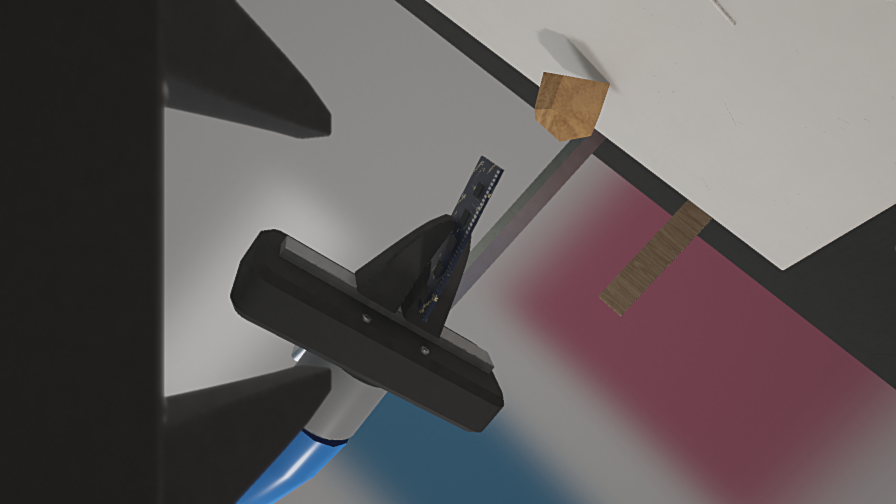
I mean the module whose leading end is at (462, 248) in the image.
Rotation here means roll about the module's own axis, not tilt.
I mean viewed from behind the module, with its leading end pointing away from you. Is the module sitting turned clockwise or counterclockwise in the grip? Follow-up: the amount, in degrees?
Clockwise, 9°
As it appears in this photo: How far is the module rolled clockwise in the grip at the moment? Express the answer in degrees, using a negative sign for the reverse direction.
-9
